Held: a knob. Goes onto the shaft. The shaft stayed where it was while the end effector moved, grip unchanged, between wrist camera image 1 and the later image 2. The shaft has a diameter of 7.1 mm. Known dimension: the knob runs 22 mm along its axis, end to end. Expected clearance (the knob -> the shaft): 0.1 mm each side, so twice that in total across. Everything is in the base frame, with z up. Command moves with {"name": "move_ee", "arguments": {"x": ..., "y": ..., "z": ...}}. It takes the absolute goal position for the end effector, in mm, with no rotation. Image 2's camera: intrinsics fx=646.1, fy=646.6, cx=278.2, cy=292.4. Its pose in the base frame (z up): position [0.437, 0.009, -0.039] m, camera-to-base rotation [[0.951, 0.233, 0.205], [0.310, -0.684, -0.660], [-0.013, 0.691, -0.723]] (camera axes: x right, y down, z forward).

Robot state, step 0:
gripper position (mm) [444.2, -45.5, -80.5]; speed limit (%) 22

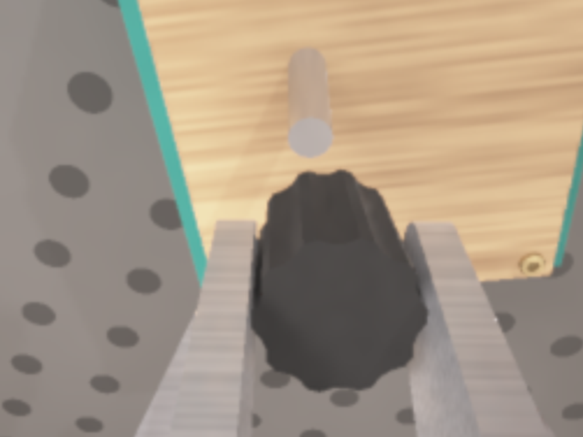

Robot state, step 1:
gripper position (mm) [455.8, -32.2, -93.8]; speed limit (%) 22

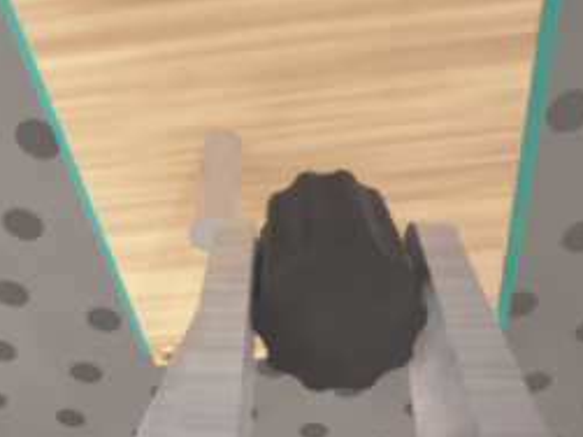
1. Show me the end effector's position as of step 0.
[444.2, -45.5, -80.5]
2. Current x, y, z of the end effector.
[455.8, -32.2, -93.8]
